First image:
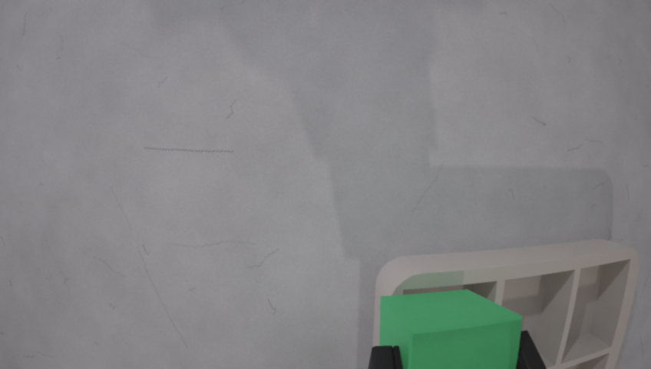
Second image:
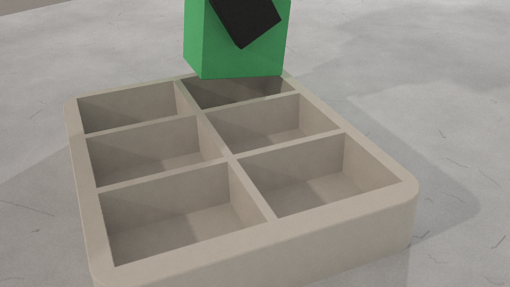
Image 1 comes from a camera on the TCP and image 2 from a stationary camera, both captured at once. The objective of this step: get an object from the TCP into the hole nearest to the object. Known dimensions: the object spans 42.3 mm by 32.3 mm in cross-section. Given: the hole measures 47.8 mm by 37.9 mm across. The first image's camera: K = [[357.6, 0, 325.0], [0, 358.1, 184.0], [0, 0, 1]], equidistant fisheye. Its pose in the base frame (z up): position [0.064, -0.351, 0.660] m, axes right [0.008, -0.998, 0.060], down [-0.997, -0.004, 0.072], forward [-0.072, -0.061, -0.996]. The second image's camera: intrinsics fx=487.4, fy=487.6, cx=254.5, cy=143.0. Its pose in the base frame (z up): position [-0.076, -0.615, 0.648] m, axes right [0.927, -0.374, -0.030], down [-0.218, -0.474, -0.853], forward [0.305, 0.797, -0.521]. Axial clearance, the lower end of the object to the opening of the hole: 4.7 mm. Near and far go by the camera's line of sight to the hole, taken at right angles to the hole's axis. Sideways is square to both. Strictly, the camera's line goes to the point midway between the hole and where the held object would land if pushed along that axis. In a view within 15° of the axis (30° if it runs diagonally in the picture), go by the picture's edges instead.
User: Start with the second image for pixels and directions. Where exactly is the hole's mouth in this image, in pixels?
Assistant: (236, 84)
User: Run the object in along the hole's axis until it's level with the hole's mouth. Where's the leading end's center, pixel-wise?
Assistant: (231, 75)
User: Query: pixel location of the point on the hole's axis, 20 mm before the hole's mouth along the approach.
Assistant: (234, 46)
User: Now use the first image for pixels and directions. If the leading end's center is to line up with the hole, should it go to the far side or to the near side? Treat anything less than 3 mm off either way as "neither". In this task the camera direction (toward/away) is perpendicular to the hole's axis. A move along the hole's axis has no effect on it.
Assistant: far side
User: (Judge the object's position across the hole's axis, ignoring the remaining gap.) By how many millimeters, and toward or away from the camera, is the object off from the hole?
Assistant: 8 mm toward the camera.
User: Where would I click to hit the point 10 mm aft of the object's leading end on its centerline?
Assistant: (431, 358)
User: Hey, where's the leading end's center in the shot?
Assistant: (422, 348)
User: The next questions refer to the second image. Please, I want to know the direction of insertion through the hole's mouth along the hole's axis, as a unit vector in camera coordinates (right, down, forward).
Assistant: [0.03, 0.85, 0.52]
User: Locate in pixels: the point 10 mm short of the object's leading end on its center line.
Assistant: (232, 48)
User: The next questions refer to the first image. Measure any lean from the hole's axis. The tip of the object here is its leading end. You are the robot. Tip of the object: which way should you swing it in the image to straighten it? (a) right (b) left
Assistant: a
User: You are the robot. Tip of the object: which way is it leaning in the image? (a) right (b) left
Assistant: b
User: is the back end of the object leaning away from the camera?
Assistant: no
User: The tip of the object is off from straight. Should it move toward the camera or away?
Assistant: toward
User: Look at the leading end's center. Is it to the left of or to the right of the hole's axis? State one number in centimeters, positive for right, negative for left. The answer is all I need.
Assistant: -0.8
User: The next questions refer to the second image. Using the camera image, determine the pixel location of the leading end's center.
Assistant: (231, 67)
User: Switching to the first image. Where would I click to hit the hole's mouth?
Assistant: (446, 343)
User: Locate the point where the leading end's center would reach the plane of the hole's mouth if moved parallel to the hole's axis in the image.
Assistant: (418, 342)
